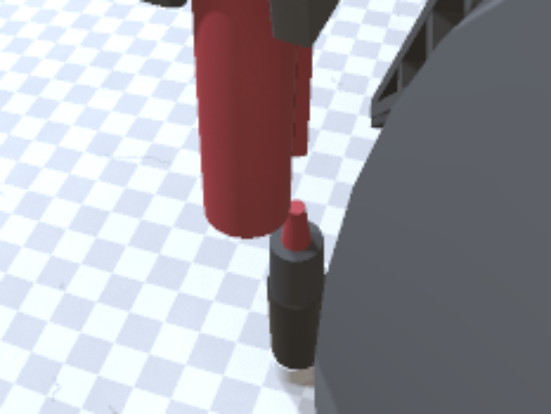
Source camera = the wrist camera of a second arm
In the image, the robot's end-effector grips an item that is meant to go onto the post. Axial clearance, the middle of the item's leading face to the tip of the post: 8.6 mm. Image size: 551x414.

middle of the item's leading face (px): [247, 208]
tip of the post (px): [296, 207]
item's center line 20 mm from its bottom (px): [246, 118]
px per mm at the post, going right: 5.2
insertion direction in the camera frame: [0.04, 0.70, 0.72]
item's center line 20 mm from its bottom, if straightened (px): [239, 126]
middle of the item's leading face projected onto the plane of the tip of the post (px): [250, 238]
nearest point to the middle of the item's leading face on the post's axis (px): [295, 176]

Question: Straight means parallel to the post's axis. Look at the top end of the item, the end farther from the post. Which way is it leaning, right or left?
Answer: Right

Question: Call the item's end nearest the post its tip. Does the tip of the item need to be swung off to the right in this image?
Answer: Yes.

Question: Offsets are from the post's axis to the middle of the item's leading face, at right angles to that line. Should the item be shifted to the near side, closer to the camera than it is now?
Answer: No

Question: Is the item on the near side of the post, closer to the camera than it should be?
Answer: Yes

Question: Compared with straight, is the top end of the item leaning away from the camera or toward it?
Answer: Away

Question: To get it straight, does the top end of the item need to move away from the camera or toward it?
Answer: Toward
